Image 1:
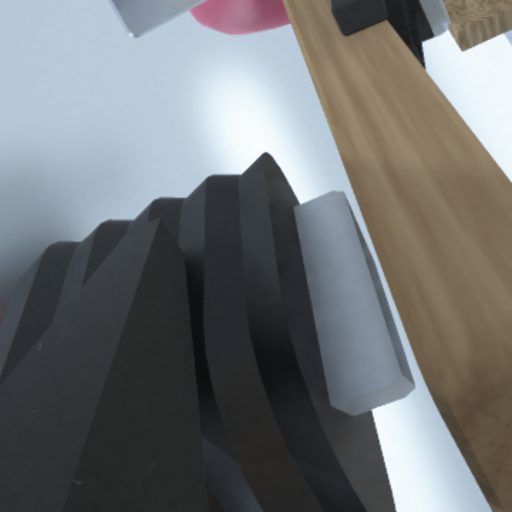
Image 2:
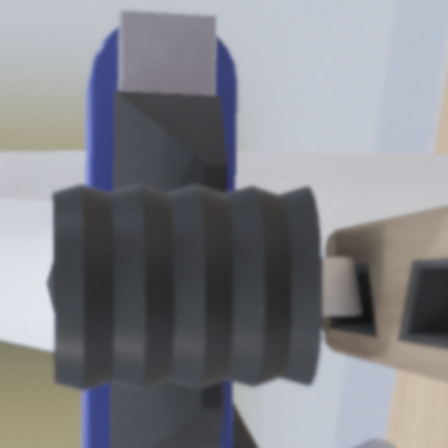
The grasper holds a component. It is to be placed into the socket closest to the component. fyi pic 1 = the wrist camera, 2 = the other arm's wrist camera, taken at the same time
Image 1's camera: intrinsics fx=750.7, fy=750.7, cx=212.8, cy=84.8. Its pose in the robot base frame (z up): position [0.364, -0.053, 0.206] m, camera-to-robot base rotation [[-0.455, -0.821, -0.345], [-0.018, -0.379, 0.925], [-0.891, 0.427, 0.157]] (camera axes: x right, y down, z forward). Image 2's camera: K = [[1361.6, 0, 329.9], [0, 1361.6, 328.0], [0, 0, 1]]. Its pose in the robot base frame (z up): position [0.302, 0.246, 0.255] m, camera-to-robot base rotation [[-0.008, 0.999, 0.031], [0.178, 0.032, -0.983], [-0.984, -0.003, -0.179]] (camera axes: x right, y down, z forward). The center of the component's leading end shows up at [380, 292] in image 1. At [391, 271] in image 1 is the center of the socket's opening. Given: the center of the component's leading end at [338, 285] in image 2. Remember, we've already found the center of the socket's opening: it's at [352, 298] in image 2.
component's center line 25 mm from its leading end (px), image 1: [198, 362]
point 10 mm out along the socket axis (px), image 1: [316, 303]
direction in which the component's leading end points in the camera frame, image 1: [0.90, -0.41, -0.17]
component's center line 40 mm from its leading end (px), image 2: [94, 287]
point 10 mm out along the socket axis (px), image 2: [292, 297]
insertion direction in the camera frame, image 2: [0.98, 0.01, 0.18]
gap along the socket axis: 2.3 mm
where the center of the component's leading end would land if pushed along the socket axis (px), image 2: [351, 286]
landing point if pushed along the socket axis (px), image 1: [398, 284]
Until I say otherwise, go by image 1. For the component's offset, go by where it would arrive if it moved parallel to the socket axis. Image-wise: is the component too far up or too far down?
Too far down
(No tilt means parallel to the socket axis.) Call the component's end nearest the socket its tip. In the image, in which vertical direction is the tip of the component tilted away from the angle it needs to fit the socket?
Down
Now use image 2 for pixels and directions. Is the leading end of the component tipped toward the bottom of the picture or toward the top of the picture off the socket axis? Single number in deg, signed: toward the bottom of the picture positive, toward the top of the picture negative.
-1
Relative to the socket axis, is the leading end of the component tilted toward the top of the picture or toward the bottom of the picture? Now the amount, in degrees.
up, 1 degree
